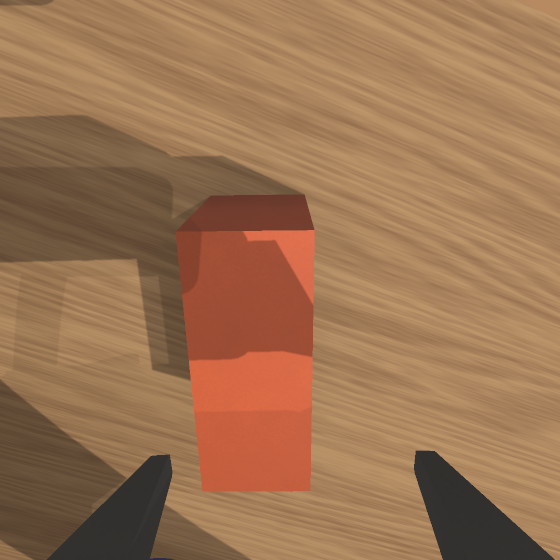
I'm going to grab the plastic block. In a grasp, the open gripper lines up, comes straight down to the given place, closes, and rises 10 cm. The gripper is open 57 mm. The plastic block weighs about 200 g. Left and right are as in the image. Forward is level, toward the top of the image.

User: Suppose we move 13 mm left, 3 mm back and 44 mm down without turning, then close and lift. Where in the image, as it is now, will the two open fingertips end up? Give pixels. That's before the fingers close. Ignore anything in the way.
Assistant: (165, 369) and (334, 365)

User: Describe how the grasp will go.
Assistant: It's held firmly, and lifts cleanly.

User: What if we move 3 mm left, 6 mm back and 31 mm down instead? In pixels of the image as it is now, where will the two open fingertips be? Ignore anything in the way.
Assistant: (189, 401) and (375, 398)

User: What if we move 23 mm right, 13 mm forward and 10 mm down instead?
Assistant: (269, 390) and (502, 386)

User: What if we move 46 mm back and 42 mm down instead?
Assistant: (211, 473) and (367, 471)
